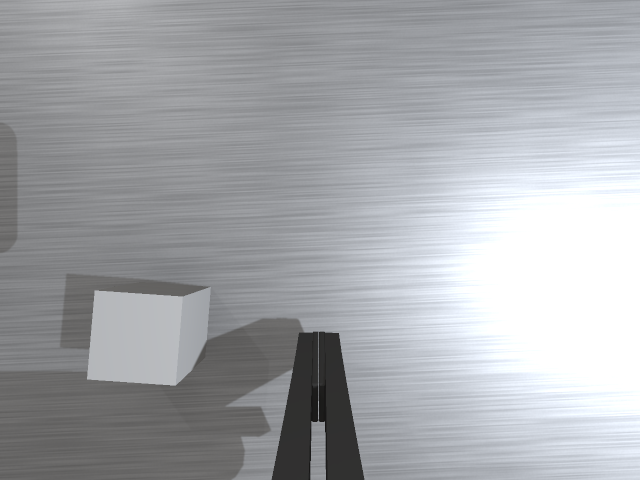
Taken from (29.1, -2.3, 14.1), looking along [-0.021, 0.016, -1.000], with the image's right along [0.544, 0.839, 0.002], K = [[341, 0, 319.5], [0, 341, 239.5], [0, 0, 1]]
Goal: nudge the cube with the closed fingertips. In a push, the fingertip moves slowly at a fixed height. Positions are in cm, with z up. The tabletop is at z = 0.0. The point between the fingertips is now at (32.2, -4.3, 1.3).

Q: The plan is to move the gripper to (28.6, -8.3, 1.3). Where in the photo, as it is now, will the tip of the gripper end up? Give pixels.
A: (177, 327)

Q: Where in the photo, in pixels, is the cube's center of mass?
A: (156, 327)

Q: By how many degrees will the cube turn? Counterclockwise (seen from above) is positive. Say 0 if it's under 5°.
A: 0

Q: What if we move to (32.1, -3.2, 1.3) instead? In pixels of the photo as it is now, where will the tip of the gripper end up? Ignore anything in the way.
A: (341, 330)

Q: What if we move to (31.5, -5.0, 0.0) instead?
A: (295, 335)

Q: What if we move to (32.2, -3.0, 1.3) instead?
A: (348, 328)

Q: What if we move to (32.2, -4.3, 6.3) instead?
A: (318, 413)

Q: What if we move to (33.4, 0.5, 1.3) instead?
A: (443, 306)

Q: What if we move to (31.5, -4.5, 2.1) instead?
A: (303, 342)
